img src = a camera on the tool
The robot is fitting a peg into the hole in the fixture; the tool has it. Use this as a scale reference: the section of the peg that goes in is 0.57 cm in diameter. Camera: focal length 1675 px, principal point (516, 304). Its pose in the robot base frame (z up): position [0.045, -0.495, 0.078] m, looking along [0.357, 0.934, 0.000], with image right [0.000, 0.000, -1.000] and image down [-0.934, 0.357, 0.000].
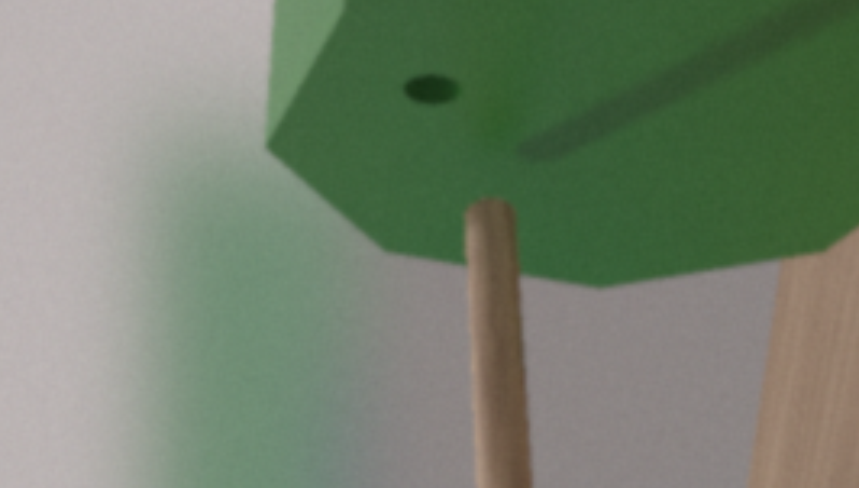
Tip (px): (490, 208)
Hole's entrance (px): (432, 90)
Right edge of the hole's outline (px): (461, 90)
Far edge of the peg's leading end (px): (490, 218)
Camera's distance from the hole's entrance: 17.5 cm
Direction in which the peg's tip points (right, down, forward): [-0.05, -0.84, 0.54]
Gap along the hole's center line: 4.3 mm
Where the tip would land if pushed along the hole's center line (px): (490, 174)
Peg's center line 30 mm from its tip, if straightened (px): (488, 462)
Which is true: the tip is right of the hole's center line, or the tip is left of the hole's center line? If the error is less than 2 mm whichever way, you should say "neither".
Right
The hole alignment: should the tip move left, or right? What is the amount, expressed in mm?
Left, 6.5 mm
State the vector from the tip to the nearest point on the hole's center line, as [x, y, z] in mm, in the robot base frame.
[0.7, -18.8, 5.8]
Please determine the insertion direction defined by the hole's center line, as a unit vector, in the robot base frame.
[1.00, 0.04, 0.00]
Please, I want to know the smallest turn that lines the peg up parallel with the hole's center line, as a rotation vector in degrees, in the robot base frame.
[0, 3, -10]
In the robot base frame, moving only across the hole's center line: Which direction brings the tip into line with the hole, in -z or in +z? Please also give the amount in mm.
+z, 5.8 mm
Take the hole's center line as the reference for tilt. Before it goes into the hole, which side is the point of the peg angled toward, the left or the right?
It's angled toward the left.
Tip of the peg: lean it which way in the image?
Right
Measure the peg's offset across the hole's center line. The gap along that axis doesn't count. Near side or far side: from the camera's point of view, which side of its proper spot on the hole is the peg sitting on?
Far side
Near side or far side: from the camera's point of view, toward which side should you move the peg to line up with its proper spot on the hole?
Near side
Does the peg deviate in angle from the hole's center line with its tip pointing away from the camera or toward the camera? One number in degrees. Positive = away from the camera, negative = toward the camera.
10
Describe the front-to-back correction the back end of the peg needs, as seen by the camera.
Leaning away from the camera
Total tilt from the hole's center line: 10 degrees
